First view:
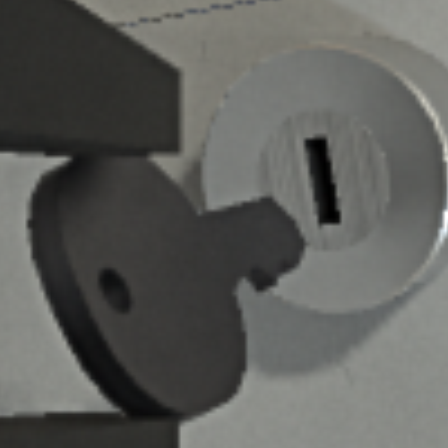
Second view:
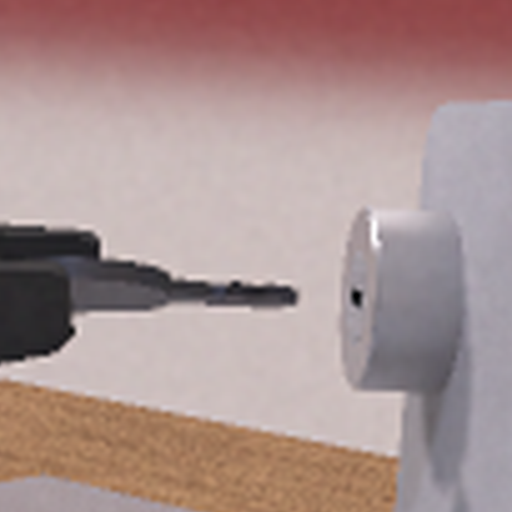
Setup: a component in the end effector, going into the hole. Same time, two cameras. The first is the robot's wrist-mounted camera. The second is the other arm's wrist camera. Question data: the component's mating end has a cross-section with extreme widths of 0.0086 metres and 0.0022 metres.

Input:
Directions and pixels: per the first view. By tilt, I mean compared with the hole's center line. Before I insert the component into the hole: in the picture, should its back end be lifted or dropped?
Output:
Dropped
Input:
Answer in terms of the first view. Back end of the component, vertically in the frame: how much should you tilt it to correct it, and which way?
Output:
2°, down
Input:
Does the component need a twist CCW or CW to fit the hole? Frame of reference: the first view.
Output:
It needs a 17° twist CW.
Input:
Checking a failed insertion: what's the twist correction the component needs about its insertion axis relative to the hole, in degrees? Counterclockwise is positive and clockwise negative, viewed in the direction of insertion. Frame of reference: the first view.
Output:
-17°
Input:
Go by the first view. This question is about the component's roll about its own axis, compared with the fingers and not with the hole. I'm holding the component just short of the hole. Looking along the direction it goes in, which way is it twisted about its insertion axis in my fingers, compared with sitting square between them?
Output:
Counterclockwise
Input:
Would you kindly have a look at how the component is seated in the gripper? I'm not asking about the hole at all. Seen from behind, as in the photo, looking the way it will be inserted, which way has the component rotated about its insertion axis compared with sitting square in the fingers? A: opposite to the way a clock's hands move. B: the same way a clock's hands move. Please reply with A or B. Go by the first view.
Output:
A
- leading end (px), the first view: [292, 236]
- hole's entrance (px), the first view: [322, 180]
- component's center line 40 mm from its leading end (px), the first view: [85, 303]
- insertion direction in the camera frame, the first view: [0.41, -0.18, 0.90]
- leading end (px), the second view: [297, 297]
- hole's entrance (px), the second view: [356, 298]
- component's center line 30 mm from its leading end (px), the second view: [95, 285]
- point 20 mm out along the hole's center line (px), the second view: [225, 290]
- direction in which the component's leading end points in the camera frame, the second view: [1.00, 0.06, 0.05]
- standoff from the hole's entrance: 9.8 mm
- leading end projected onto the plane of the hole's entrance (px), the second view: [362, 300]
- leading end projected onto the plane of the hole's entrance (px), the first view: [329, 220]
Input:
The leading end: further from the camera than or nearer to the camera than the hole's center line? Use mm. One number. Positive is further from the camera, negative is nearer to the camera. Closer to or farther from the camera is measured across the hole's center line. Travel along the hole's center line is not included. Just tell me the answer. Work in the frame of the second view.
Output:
-4.1
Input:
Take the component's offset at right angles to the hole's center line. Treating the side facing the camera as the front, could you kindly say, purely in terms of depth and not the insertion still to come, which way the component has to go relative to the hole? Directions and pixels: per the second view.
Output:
Toward the back
